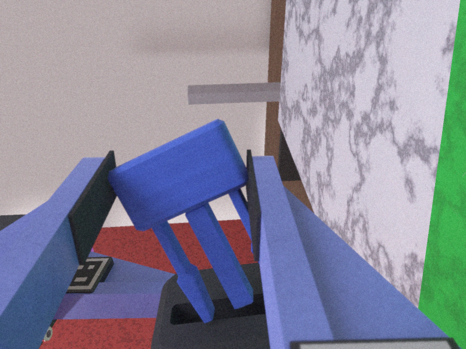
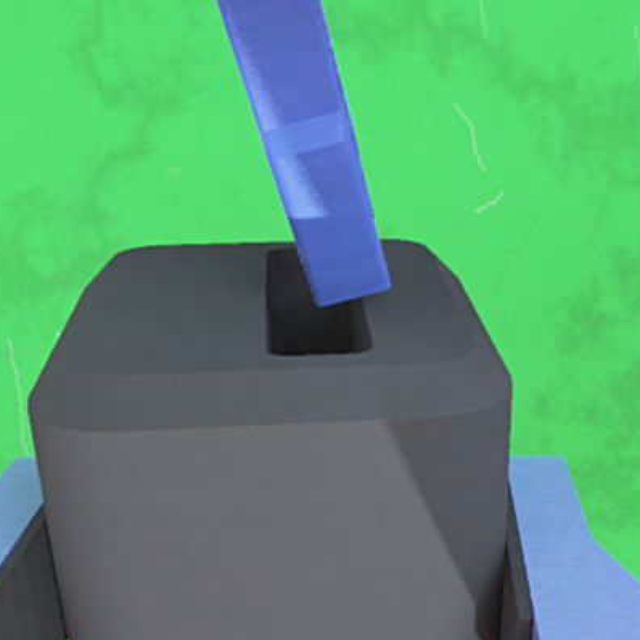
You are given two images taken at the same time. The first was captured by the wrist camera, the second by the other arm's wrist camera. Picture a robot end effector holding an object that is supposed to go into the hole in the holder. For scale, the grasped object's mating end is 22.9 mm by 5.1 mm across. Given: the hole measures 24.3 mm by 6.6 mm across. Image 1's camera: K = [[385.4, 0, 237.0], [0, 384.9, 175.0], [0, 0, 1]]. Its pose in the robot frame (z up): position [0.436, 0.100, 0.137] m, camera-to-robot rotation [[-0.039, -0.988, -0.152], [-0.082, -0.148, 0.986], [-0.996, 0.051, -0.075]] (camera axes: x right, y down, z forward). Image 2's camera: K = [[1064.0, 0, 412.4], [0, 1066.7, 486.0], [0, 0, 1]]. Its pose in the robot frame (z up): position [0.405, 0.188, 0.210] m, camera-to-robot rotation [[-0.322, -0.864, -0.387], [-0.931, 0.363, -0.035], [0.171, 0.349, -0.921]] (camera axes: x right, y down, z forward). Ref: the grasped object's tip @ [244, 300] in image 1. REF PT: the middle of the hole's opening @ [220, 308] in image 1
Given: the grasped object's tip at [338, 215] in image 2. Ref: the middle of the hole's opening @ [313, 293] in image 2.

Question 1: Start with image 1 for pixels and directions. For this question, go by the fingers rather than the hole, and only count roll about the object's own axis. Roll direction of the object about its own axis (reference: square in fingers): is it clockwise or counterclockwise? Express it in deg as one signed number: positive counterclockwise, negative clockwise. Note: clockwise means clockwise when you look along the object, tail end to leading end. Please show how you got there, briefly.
Across its leading end, its midline runs from [205, 316] to [285, 284]
Square in the fingers, that would run from [204, 318] to [285, 282]
So it's rolled about 4° clockwise
So: -4

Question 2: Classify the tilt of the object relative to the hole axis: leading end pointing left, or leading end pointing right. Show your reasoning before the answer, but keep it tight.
Leading end at [244, 300]
30 mm back along its center line: [185, 187]
If it were straight, that would be at [226, 188]
The difference has a component of 40.1 px left
At about 4.88 px/mm, that's 40.1 / 4.88 = 8.2 mm
Its tail end leans asin(8.2 / 30) = 16° that way, so its leading end points right
So: Right

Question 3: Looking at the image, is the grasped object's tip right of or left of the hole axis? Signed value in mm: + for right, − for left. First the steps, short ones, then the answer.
Leading end at [244, 300], hole at [220, 308]
Gap along the axis ≈ 3.8 mm
Pushed straight in, it lands at [246, 312]
Its miss has a component of 25.2 px right
Scale that way ≈ 4.21 px/mm
Offset = 25.2 / 4.21 = 6.0 mm
So: 6.0

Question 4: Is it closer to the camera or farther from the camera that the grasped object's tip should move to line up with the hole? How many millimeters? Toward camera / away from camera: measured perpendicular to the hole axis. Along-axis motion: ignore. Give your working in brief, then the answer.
Image 1: leading end at [244, 300], hole at [220, 308]
Image 2: leading end at [338, 215], hole at [313, 293]
Let g be the gap along the axis, d the offset away from image 1's camera, and s the offset to the right in image 1
s ≈ 6.0 mm
In image 1 it looks 0.4 mm out along the axis: 0.7 g + 0.71 d - 0.03 s = 0.4
In image 2 it looks 5.5 mm out along the axis: 0.95 g - 0.04 d + 0.29 s = 5.5
Solving: g = 3.8 mm, d = -3.0 mm
So: 3.0 mm farther

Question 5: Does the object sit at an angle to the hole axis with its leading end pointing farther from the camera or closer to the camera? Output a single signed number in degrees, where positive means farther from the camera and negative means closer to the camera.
-16

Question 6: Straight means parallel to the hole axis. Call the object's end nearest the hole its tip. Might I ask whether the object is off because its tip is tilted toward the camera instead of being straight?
Yes
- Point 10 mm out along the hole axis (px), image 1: [214, 277]
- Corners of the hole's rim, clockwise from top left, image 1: [172, 304], [269, 292], [272, 313], [169, 325]
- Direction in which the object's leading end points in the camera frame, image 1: [0.43, 0.88, 0.20]
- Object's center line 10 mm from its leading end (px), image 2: [301, 87]
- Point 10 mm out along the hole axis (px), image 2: [306, 143]
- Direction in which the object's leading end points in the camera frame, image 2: [0.20, 0.67, 0.72]
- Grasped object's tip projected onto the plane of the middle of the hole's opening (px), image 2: [340, 267]

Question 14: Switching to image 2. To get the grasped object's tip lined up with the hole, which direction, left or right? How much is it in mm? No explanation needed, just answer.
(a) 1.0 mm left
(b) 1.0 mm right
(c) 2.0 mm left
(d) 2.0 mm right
c

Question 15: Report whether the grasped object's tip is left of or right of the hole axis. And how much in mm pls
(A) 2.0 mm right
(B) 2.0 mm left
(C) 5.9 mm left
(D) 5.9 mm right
A
